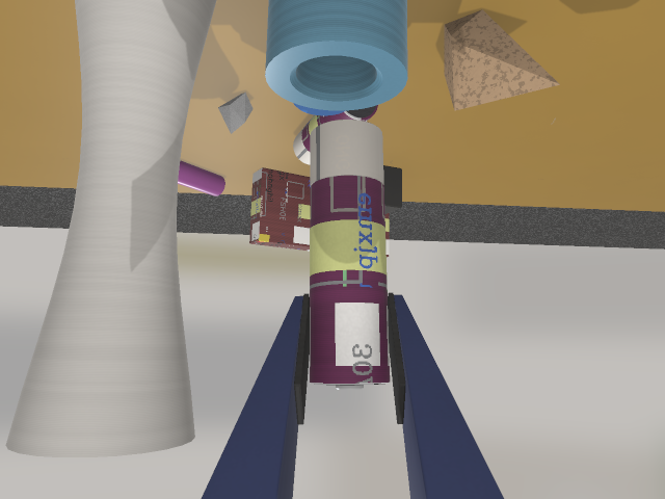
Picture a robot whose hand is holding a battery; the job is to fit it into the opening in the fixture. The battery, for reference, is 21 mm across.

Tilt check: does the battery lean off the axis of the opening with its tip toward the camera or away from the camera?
Away
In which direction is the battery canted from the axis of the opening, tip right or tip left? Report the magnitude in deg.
Left, 1.7°
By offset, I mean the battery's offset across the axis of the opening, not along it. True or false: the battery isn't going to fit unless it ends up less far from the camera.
True
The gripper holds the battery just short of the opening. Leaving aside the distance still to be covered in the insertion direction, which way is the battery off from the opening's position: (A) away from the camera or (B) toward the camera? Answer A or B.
A
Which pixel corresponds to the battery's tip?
(346, 134)
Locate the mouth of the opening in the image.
(336, 80)
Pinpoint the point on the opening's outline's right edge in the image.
(376, 81)
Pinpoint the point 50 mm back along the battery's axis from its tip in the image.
(348, 307)
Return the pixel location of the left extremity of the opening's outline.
(295, 79)
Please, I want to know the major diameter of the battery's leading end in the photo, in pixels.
72 px
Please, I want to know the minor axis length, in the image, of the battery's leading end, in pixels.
31 px
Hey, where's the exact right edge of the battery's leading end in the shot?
(382, 134)
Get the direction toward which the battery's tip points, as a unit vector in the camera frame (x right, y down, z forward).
[-0.01, -0.98, 0.22]
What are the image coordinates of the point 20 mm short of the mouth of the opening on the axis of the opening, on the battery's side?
(334, 148)
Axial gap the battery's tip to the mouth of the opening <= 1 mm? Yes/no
No
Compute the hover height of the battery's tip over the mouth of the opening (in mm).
13 mm
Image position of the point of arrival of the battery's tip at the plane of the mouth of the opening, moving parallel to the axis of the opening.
(346, 94)
